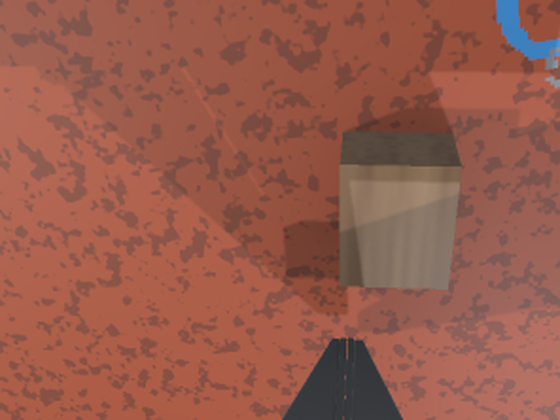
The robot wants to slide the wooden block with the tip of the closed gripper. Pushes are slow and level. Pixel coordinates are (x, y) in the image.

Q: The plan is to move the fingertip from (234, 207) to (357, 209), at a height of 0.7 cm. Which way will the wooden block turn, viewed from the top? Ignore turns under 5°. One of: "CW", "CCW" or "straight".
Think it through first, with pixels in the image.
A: In the image, it goes mostly right.
The center of mass is at (395, 210).
The push's line passes through the center of mass.
Pushing right, through the center of mass, slides it with almost no turn.
Answer: straight
